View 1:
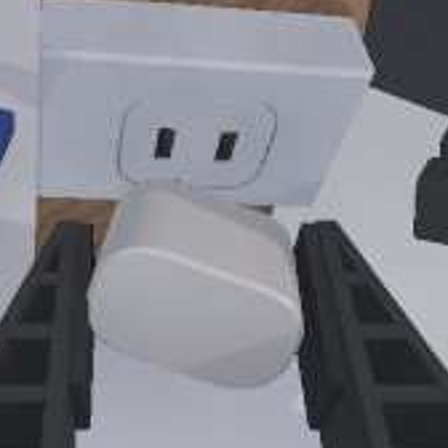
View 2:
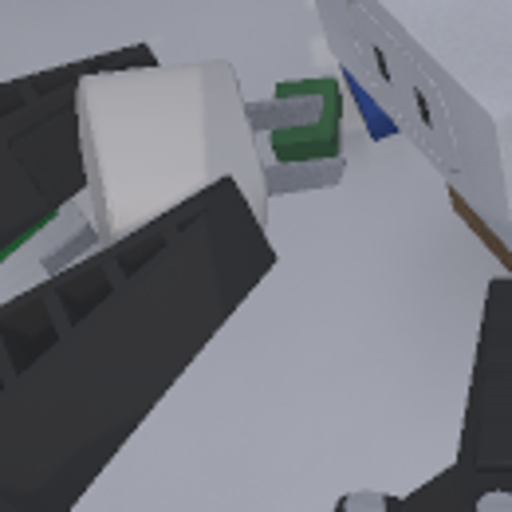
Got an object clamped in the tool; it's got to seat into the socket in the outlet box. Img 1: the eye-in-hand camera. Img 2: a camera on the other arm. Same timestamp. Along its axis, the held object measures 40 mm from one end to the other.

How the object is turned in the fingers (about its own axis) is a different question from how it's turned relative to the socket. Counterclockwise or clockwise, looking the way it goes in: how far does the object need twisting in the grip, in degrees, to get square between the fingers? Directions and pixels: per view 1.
counterclockwise, 19 degrees
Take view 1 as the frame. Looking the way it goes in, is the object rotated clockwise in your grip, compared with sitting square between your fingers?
Yes
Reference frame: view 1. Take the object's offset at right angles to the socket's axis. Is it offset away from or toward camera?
Away
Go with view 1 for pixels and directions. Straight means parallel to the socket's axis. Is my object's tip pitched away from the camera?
Yes.
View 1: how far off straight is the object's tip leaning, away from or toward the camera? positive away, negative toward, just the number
+24°
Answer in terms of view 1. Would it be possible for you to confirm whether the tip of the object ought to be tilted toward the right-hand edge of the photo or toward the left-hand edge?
It ought to be tilted toward the left-hand edge.
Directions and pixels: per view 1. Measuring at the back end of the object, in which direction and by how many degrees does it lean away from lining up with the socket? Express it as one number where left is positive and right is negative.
+6°
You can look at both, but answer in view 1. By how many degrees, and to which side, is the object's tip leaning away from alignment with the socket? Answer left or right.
6 degrees, right
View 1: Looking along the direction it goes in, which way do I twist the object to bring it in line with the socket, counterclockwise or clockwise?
Twist it 11° counterclockwise.
